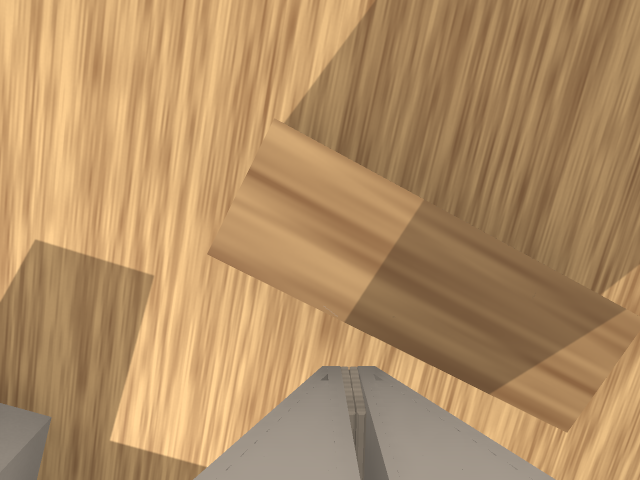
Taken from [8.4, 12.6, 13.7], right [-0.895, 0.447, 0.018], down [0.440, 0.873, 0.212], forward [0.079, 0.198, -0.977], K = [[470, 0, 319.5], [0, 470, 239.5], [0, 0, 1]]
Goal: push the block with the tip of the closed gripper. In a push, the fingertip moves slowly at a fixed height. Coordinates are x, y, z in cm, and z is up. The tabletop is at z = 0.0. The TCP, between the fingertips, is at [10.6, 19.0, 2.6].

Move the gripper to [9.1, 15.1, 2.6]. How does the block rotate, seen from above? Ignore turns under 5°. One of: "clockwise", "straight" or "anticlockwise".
clockwise

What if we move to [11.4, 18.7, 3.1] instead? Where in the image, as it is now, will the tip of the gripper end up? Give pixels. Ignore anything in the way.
[313, 414]

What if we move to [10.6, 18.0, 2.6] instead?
[331, 366]

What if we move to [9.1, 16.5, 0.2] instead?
[350, 267]

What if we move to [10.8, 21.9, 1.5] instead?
[382, 461]
